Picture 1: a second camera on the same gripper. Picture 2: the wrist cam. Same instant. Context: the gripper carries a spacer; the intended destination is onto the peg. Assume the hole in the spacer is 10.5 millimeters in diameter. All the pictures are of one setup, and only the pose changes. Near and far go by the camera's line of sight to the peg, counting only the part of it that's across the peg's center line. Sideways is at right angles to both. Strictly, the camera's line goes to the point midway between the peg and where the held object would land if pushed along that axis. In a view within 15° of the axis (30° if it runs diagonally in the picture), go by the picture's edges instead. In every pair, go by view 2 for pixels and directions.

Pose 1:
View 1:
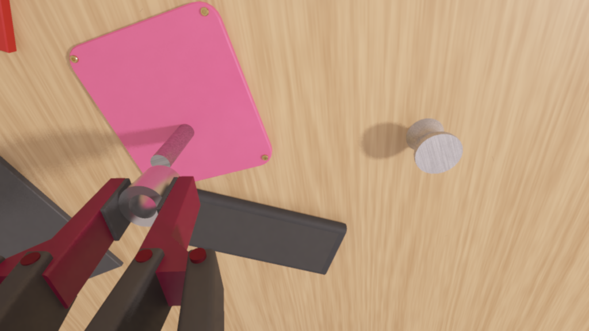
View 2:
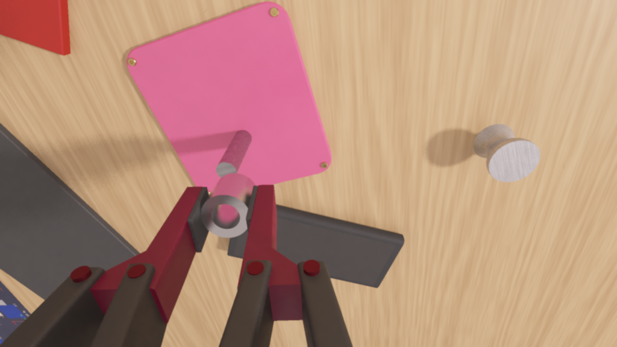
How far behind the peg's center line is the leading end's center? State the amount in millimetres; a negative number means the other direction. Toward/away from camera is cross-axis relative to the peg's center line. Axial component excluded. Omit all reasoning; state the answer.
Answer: -5
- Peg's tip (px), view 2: [226, 171]

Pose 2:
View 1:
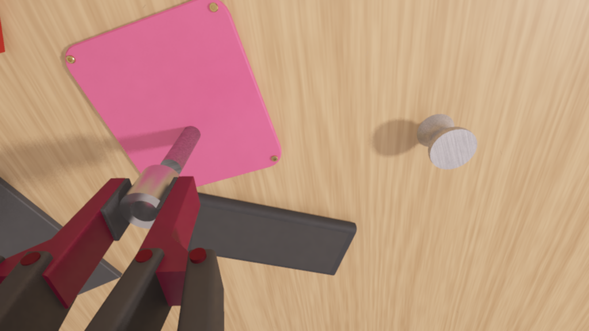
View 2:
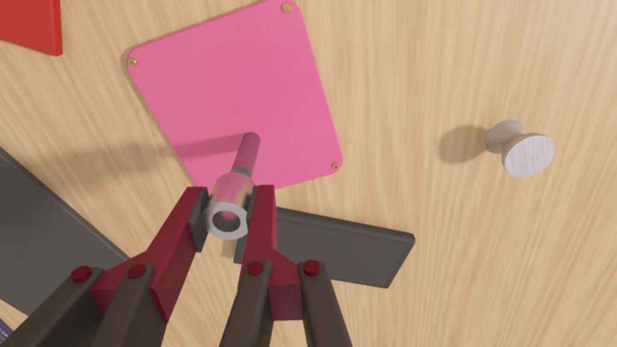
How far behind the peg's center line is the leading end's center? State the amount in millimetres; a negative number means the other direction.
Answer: 0
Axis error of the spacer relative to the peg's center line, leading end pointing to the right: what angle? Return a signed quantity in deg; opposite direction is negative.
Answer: 0
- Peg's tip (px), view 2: [240, 176]
